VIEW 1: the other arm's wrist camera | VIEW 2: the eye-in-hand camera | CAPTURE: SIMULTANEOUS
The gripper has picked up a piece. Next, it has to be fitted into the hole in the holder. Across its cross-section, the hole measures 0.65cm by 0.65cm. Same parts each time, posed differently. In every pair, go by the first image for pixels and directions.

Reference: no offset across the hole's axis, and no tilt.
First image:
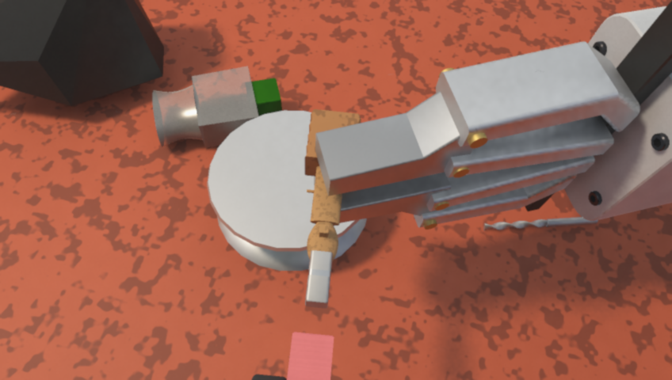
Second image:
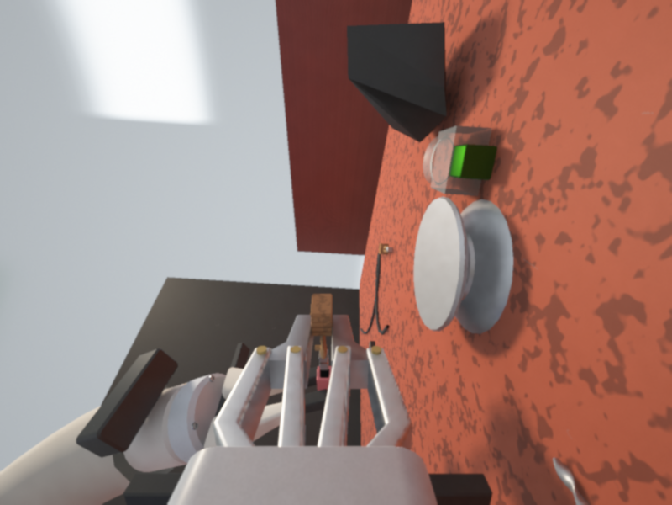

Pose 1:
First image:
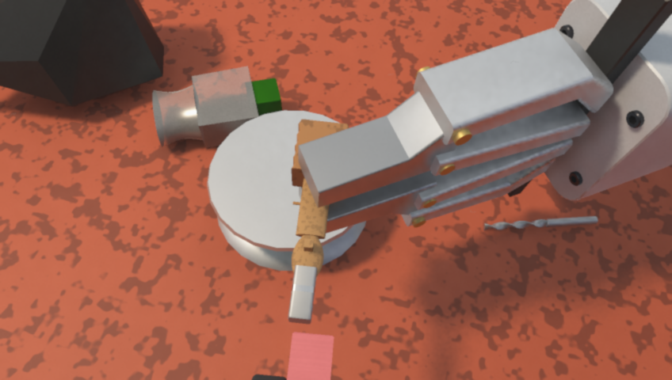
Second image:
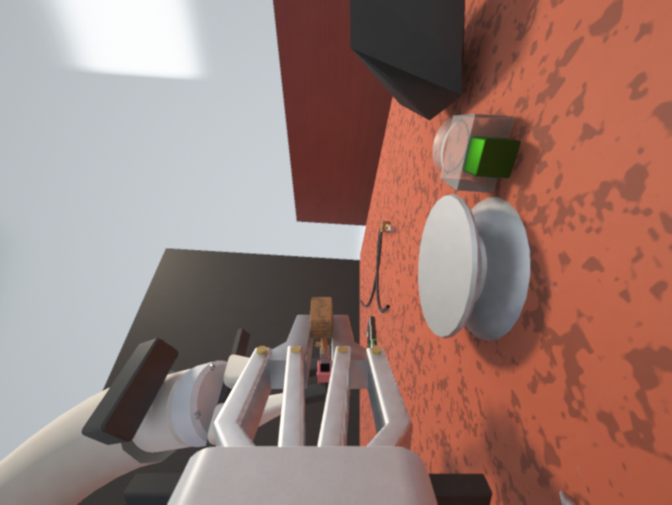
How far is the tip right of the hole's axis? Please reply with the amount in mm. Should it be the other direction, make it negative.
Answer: -3.8
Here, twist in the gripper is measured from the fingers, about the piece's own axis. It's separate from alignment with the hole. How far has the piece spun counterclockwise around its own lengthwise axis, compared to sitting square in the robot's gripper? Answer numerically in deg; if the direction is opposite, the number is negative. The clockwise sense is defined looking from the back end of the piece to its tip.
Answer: 0
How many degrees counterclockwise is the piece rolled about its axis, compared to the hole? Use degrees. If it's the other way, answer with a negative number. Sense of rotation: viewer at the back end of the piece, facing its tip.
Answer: 0
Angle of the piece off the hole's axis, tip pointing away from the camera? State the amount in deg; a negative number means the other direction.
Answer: +1
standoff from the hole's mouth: 3.8 mm

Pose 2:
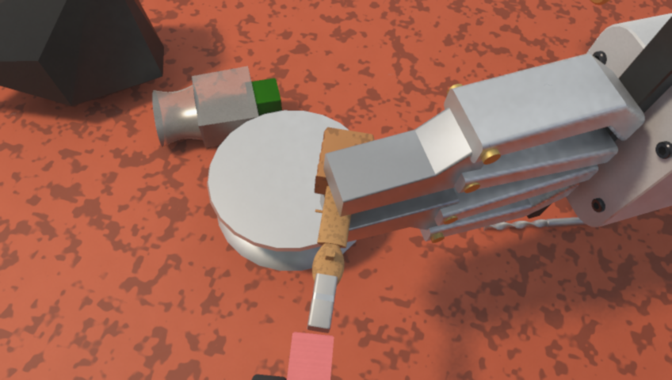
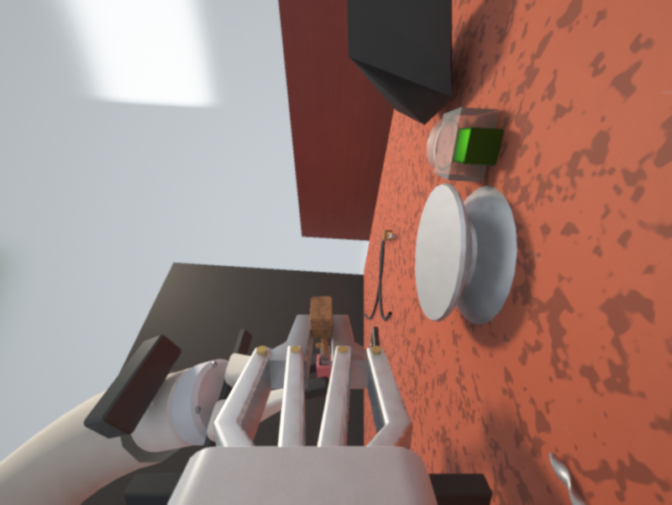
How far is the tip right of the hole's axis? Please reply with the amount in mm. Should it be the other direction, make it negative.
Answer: +1.1
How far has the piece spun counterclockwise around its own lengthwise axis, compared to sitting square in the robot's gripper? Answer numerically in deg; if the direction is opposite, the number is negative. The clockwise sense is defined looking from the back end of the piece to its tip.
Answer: 0
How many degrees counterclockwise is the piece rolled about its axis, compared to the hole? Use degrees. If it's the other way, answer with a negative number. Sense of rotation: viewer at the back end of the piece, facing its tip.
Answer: +1
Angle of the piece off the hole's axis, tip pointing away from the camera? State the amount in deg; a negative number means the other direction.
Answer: +1
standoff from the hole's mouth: 2.4 mm

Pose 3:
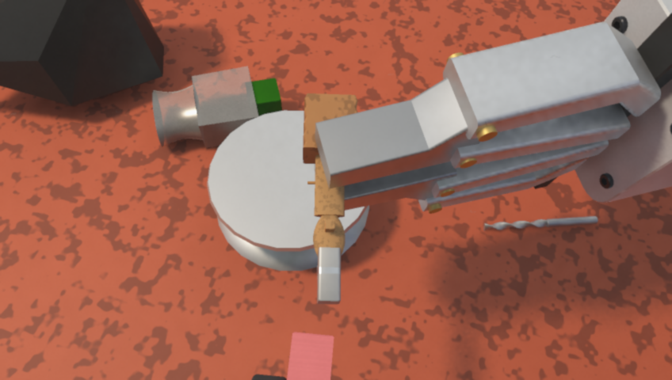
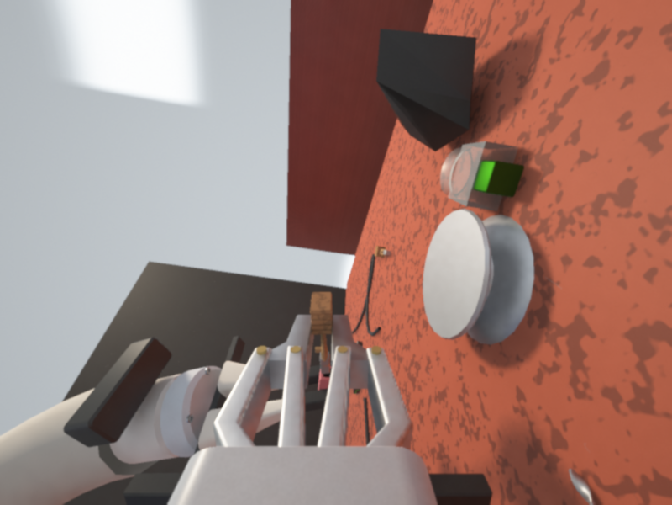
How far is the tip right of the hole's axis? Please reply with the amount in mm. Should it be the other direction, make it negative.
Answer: +3.0
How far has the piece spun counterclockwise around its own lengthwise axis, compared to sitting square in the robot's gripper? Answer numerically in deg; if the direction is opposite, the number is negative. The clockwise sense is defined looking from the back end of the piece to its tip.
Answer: 0
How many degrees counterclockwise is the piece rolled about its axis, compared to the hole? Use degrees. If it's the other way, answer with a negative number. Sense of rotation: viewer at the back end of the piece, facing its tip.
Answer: 0
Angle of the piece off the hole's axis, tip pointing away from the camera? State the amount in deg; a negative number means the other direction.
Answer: +7
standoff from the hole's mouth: 8.5 mm

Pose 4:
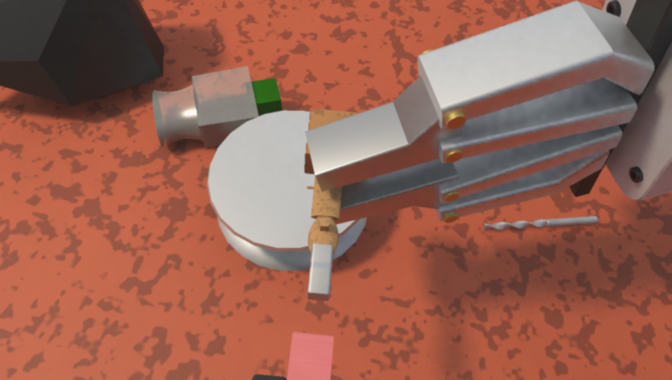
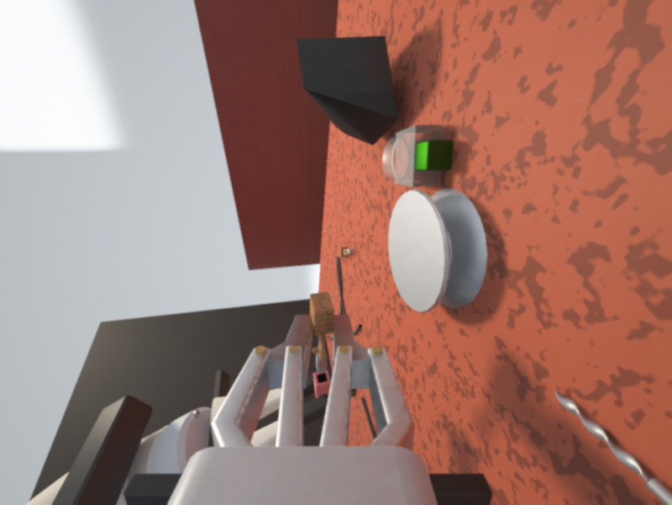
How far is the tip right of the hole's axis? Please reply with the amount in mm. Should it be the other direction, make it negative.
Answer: +0.3
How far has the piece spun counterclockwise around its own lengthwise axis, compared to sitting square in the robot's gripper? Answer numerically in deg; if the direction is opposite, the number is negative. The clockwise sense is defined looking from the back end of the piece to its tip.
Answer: +14
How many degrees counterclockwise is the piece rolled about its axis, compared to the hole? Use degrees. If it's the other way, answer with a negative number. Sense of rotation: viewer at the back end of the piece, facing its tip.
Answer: 0
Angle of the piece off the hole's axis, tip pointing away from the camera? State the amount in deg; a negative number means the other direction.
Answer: -3
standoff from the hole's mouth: 10.3 mm

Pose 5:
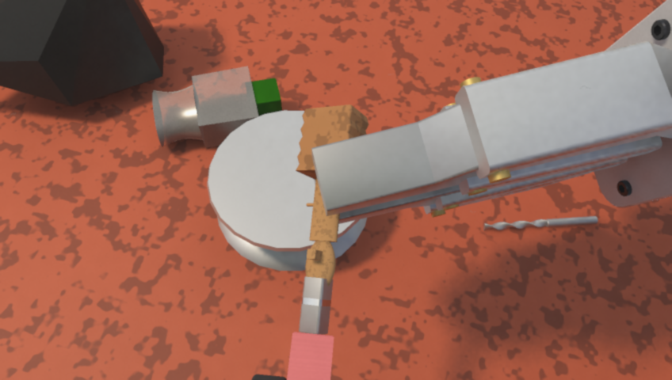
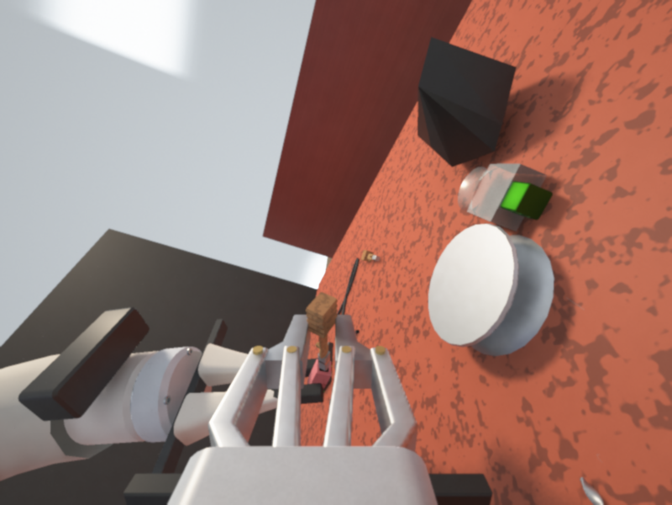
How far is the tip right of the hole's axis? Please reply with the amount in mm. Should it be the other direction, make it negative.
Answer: 0.0
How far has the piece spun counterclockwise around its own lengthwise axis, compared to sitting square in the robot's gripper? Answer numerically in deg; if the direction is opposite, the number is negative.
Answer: -30
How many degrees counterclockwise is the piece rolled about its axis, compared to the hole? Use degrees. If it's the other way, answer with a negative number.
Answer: -30
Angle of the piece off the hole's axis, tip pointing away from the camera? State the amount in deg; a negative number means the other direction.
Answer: +17
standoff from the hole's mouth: 1.2 mm
